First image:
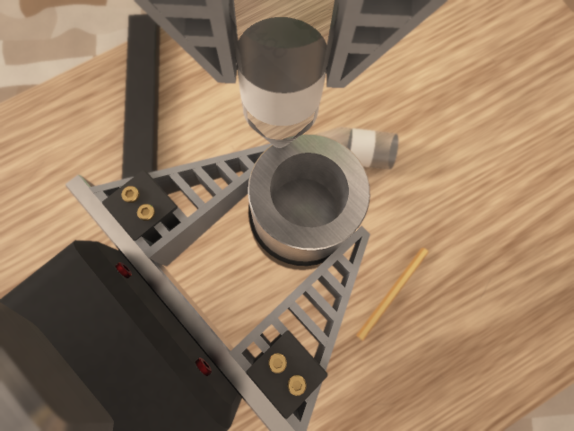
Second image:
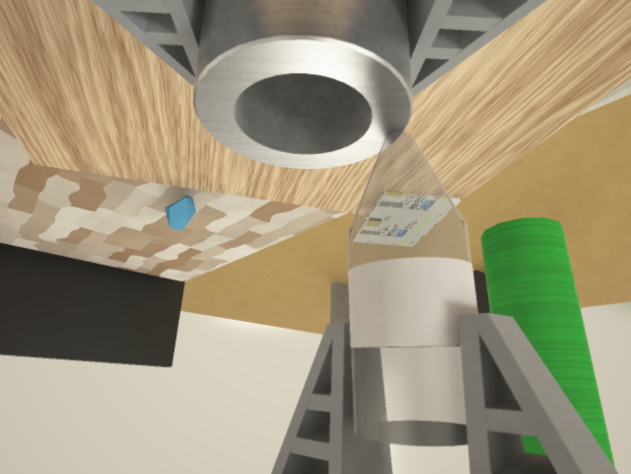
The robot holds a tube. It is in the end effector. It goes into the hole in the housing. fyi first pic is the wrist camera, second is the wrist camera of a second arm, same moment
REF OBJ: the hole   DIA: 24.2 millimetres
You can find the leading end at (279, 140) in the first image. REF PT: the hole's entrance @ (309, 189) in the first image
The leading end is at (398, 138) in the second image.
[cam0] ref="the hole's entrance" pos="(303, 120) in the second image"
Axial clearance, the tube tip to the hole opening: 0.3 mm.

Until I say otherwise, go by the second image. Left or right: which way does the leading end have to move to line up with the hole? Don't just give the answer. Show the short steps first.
Leading end at (398, 138), hole at (303, 120)
Gap along the axis ≈ 0.3 mm
Pushed straight in, it lands at (398, 137)
Its miss has a component of 94.5 px right
Scale that way ≈ 5.5 px/mm
Offset = 94.5 / 5.5 = 17.2 mm
Final answer: Left

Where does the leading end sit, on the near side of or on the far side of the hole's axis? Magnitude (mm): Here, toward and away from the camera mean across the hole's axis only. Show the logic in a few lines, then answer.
The second image: leading end at (398, 138), hole at (303, 120)
The first image: leading end at (279, 140), hole at (309, 189)
Let g be the gap along the axis, d the offset away from the second image's camera, and s the offset to the right in the second image
s ≈ 17.2 mm
In the second image it looks 2.5 mm out along the axis: 0.83 g + 0.55 d - 0.08 s = 2.5
In the first image it looks 12.1 mm out along the axis: 0.35 g + 0.86 d + 0.37 s = 12.1
Solving: g = 0.3 mm, d = 6.5 mm
Final answer: 6.5 mm to the far side

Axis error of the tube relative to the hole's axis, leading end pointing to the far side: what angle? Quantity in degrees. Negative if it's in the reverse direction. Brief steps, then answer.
If it were straight, the tube would be seen about 59° from end-on
It's seen about 61° from end-on
Its back end leans 61 - 59 = 2° to the far side, so its leading end points to the near side
Final answer: -2

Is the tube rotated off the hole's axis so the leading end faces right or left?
Left
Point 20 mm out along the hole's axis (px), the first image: (317, 162)
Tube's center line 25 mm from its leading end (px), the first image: (281, 90)
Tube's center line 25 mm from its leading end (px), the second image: (408, 269)
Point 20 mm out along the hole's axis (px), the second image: (299, 227)
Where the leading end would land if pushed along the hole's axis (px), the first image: (279, 141)
